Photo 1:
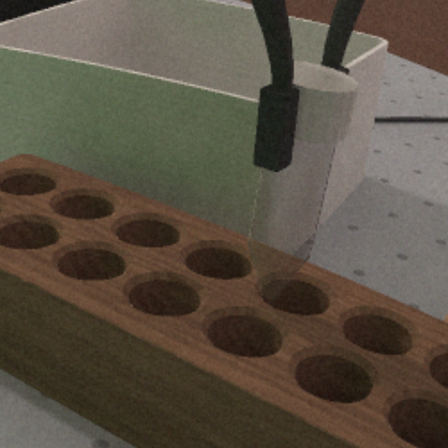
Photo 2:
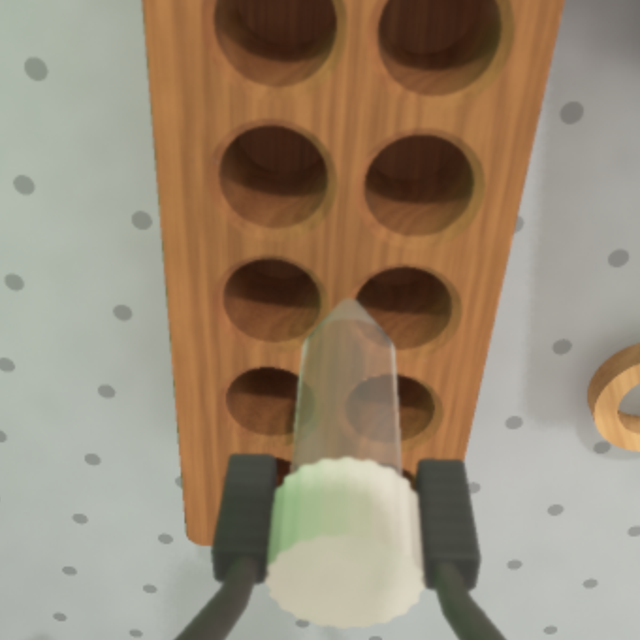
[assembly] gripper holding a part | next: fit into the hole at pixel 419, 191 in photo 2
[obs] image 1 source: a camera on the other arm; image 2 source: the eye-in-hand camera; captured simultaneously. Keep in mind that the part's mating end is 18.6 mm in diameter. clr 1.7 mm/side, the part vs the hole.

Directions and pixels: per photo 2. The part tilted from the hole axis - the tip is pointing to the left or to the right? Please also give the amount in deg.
0 degrees
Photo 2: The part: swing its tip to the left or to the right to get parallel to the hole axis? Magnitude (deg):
0 degrees
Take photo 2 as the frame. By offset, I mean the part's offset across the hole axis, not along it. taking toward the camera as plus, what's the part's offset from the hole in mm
-24 mm
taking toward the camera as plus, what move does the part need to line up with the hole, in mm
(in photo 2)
+24 mm
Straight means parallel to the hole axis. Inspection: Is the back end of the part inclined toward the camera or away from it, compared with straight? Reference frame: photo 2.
The back end is inclined 3° away from the camera.
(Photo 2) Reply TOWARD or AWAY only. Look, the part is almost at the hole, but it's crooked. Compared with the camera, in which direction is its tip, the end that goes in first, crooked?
TOWARD
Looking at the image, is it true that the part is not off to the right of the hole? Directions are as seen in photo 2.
Yes
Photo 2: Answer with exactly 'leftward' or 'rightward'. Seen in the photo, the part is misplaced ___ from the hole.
leftward
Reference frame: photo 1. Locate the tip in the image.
[269, 294]
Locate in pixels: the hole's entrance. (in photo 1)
[219, 258]
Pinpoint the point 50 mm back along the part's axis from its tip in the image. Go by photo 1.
[301, 142]
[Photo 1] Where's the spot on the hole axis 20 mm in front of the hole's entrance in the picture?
[225, 203]
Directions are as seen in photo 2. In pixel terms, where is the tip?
[348, 307]
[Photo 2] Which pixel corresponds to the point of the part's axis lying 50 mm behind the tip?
[346, 483]
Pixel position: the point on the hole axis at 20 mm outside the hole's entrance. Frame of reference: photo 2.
[426, 239]
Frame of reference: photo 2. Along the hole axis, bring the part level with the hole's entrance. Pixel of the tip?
[349, 299]
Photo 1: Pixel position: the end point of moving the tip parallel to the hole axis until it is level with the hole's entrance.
[267, 303]
